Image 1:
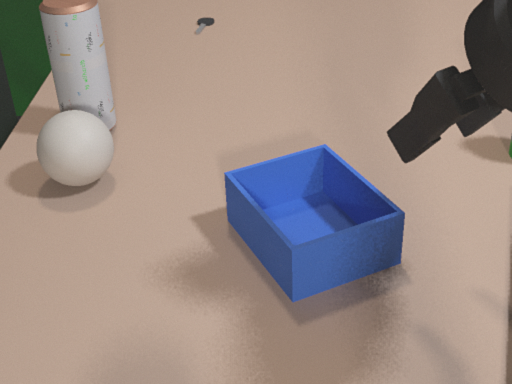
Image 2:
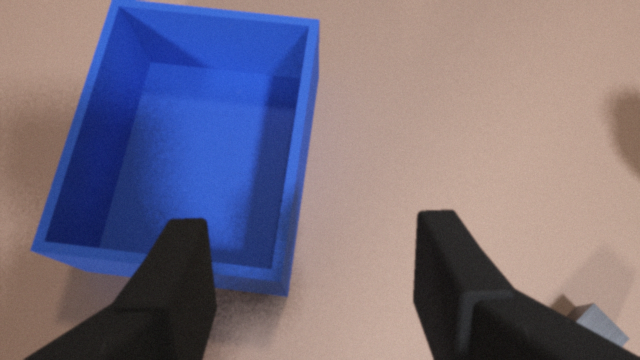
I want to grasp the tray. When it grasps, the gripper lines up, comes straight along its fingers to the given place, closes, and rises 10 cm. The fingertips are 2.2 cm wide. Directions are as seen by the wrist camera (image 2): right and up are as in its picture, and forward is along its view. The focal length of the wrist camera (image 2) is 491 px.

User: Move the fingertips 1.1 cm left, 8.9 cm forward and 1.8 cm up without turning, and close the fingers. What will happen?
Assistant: It's held firmly, and lifts cleanly.

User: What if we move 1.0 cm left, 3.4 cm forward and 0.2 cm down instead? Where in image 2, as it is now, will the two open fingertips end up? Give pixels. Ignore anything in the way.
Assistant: (203, 252) and (358, 246)

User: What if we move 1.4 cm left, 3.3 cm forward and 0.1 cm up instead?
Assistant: (189, 244) and (346, 239)

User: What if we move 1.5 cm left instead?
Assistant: (148, 265) and (350, 258)

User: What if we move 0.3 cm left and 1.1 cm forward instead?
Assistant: (208, 258) and (392, 251)

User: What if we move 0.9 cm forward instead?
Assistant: (220, 259) and (407, 253)

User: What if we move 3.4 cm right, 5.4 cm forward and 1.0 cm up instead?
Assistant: (347, 210) and (483, 205)

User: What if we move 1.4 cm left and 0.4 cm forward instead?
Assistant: (159, 263) and (354, 256)
